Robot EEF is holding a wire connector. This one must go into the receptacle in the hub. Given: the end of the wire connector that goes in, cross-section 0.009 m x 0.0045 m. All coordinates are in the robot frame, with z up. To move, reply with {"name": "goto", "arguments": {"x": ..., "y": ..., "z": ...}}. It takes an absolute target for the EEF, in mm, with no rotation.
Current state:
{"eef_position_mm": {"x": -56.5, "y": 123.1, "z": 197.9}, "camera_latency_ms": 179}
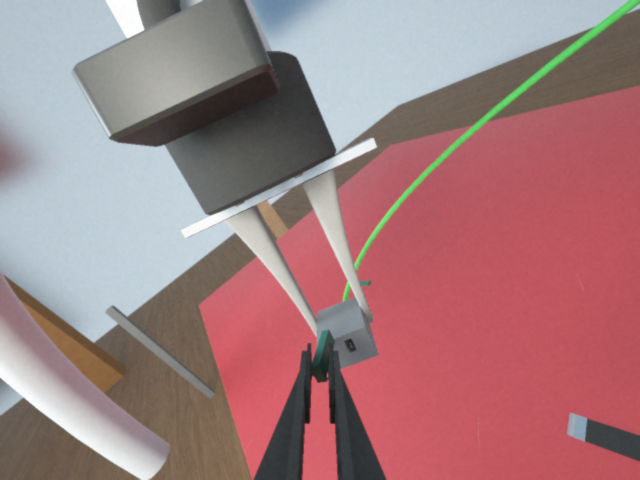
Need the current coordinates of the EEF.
{"x": -56.5, "y": 123.1, "z": 197.9}
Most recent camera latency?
179 ms
